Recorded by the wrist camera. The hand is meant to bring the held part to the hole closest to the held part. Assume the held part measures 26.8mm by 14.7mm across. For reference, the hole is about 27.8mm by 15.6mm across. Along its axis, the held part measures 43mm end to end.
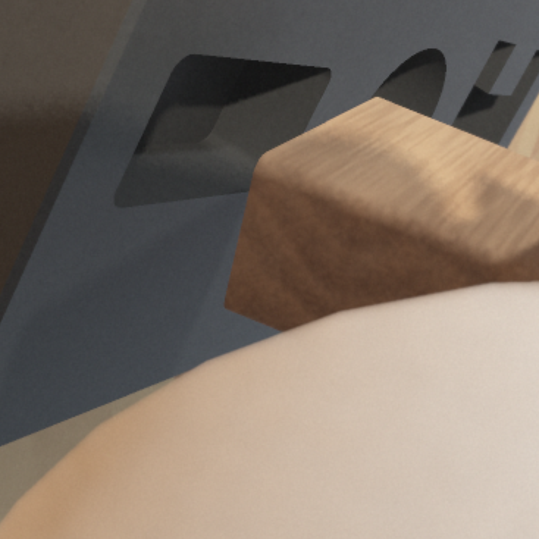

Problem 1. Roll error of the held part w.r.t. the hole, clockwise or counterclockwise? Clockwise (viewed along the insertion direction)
Counterclockwise

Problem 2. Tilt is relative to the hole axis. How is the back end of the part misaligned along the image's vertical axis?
Tilted up

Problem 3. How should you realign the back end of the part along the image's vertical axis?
Tilt it down

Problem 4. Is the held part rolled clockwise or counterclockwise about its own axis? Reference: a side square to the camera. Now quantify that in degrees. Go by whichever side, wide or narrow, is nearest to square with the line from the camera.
Counterclockwise, 25°

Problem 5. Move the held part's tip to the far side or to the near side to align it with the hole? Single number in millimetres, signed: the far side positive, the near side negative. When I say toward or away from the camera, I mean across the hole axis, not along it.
3.8

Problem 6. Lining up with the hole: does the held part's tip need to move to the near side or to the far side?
Far side

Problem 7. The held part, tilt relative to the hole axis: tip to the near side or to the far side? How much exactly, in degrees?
Near side, 3°

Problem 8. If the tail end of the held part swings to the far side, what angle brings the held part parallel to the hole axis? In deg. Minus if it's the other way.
-3

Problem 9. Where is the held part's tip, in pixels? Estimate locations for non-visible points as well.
(309, 193)

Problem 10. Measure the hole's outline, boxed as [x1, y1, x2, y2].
[106, 52, 336, 209]

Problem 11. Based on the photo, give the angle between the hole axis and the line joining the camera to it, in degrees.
64°

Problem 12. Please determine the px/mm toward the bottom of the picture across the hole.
10.2

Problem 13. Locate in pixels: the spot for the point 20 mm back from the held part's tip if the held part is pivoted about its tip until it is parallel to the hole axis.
(485, 310)

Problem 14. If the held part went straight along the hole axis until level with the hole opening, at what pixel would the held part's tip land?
(213, 128)
